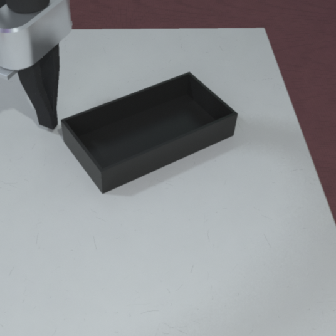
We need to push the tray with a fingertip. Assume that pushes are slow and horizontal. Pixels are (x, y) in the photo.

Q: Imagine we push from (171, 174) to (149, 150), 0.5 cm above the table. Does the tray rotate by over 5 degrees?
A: Yes
